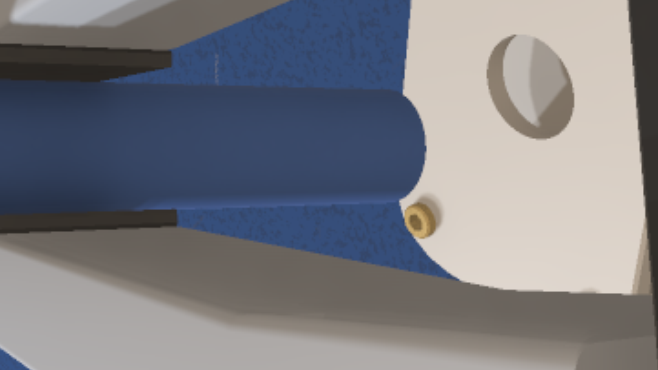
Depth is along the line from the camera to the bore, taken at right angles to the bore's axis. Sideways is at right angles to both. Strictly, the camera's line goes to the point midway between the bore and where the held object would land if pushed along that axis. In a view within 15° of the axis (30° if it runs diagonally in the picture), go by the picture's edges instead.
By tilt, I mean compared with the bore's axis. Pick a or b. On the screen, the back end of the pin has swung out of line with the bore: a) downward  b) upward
b
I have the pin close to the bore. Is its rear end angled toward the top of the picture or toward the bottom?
Top
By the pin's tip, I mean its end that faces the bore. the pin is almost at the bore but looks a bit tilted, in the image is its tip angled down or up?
its tip is angled down.
